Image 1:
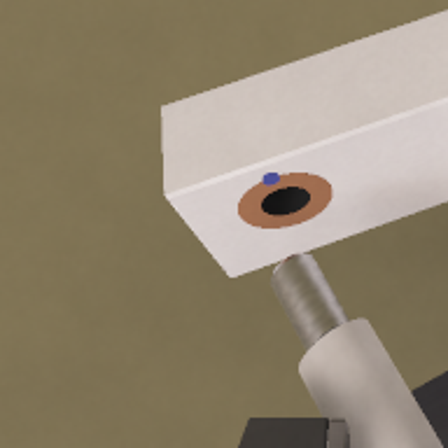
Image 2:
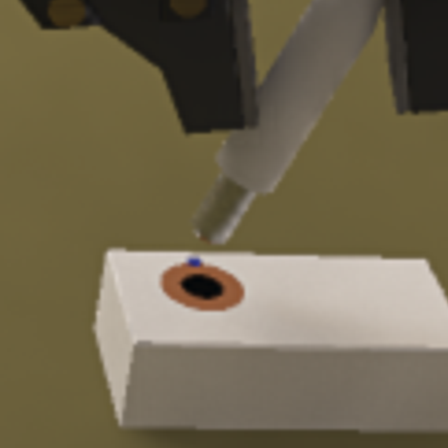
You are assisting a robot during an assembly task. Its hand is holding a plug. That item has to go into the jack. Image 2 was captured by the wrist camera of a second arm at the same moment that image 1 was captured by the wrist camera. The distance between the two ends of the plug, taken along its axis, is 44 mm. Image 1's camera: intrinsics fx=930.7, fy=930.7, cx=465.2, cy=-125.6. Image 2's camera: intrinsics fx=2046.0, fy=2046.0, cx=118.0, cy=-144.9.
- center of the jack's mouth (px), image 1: (285, 201)
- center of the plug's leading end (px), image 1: (288, 265)
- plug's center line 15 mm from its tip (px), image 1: (352, 379)
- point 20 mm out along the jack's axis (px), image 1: (309, 366)
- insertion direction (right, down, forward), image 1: [-0.27, -0.62, 0.74]
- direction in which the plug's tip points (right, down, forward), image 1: [-0.57, -0.56, 0.61]
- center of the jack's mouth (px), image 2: (202, 286)
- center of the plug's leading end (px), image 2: (206, 233)
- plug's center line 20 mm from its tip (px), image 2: (278, 118)
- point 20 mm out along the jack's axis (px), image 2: (225, 157)
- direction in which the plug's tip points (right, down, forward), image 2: [-0.45, 0.82, 0.36]
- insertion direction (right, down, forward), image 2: [-0.14, 0.92, 0.36]
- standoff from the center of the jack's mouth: 8.2 mm
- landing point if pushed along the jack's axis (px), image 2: (197, 286)
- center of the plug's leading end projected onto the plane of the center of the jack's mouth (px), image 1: (280, 202)
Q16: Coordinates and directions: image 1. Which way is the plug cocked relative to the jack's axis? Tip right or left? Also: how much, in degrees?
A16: 19.3 degrees left
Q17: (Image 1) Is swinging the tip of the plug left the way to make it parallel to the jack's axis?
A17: no
